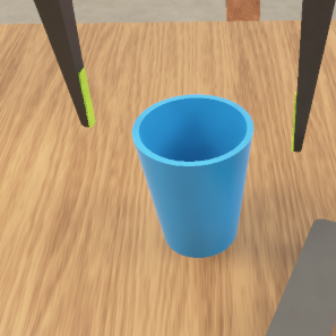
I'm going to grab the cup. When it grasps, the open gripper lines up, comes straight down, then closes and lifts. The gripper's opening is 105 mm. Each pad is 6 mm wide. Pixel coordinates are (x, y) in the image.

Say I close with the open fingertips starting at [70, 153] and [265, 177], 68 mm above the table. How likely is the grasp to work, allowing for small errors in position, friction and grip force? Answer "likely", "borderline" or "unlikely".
borderline
